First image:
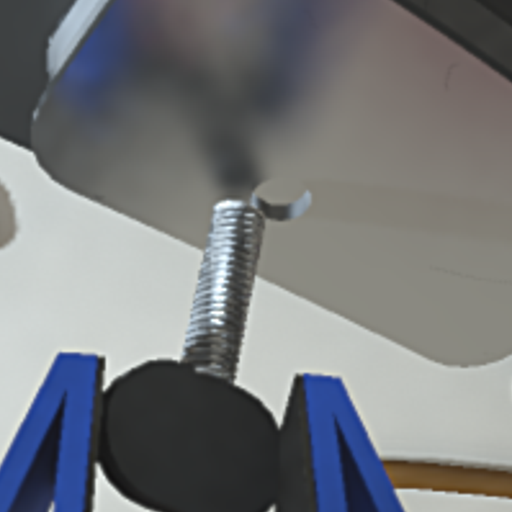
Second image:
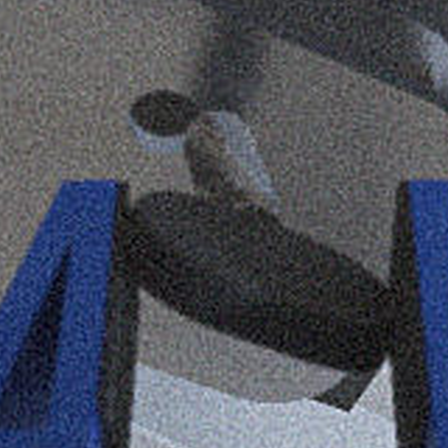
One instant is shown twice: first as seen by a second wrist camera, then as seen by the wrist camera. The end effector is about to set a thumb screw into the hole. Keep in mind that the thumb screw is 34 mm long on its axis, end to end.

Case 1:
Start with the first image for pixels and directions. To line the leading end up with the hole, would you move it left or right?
right
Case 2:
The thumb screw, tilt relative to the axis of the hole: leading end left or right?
right
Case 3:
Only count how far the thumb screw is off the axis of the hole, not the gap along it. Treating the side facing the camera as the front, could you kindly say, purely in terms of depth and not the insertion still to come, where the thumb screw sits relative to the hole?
In front of it
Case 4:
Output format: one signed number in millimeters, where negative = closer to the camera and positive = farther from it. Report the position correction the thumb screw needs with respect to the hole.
1
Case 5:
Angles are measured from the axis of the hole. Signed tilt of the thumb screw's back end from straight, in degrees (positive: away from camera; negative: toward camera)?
+12°
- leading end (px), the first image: (239, 215)
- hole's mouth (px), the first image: (280, 199)
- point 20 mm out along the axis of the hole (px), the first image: (288, 338)
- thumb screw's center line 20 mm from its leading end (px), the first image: (205, 378)
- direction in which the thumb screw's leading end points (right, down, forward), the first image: [0.19, -0.92, 0.35]
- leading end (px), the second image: (216, 142)
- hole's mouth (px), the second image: (164, 122)
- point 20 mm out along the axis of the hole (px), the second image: (150, 264)
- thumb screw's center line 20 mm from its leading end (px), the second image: (248, 236)
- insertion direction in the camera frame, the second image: [0.00, -0.63, 0.78]
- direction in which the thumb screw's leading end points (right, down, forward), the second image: [-0.15, -0.43, 0.89]
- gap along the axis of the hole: 3 mm
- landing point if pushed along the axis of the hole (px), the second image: (217, 122)
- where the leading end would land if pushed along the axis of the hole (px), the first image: (239, 195)
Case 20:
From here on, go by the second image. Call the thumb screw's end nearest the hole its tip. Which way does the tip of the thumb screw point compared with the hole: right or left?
Left
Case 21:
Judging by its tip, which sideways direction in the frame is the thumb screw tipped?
Left
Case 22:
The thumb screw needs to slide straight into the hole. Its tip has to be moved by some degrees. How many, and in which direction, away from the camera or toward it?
14 degrees, toward the camera.
